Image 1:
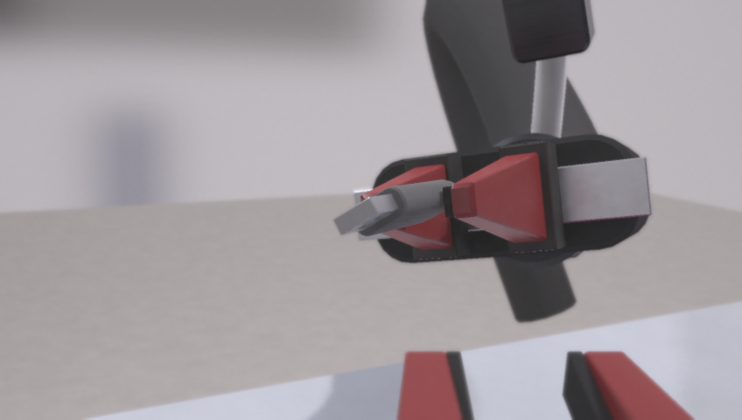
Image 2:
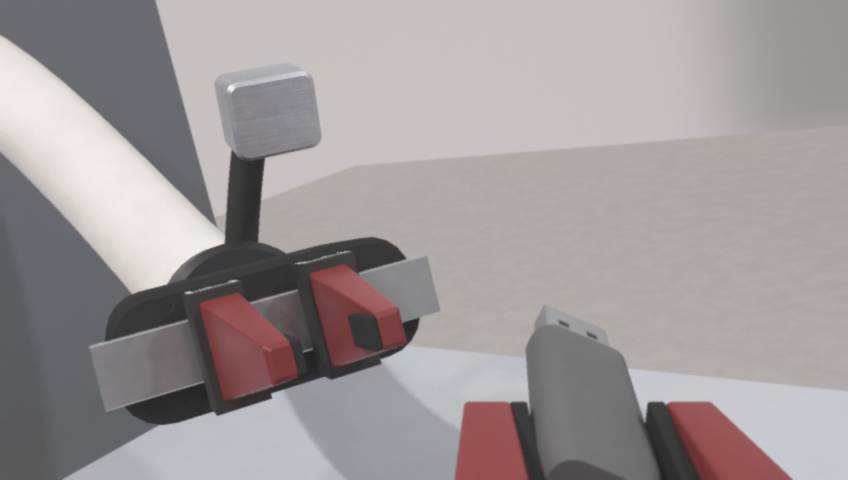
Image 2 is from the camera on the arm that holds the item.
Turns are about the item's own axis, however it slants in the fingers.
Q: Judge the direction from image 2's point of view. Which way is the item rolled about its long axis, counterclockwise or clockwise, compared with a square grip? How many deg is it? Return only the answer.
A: 23° clockwise
